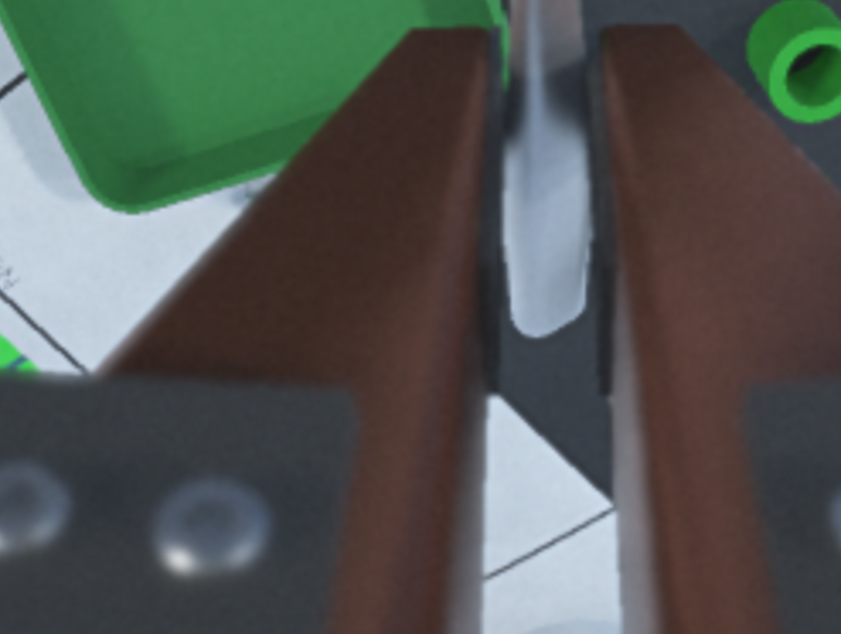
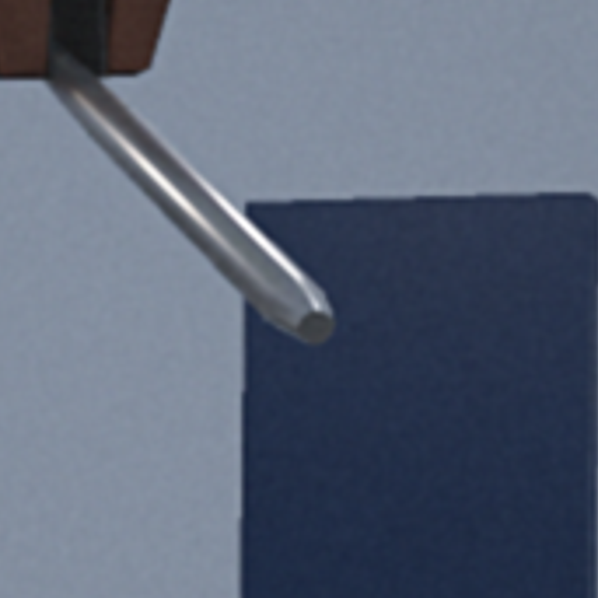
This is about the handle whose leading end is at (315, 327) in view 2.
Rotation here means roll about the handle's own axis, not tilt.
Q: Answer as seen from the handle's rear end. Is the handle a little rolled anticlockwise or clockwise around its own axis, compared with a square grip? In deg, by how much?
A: Anticlockwise, 31°
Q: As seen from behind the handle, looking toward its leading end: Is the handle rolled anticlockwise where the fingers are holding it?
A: Yes
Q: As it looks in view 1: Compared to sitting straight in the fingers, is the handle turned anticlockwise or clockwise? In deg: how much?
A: Anticlockwise, 31°
